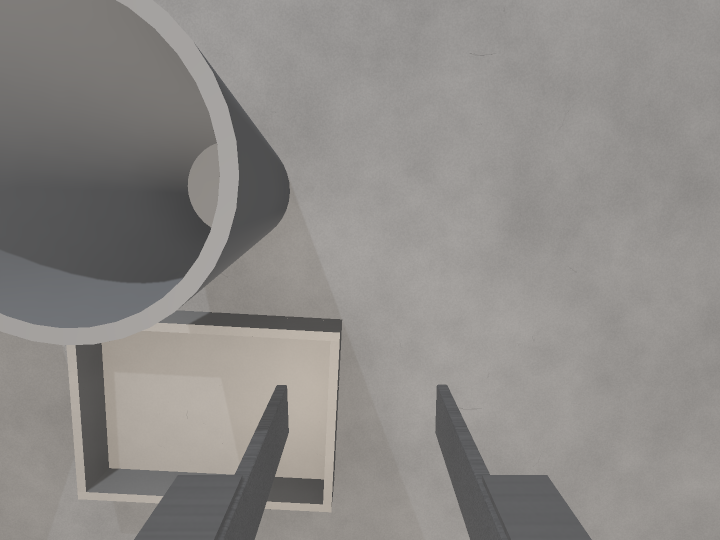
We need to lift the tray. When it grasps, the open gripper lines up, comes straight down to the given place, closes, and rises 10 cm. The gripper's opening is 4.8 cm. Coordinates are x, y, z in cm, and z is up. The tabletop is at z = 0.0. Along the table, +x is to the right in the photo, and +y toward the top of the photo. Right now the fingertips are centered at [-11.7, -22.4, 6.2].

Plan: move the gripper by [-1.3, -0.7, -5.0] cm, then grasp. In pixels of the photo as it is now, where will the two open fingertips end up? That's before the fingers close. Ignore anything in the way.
[281, 365] and [385, 365]

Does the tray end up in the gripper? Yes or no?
Yes
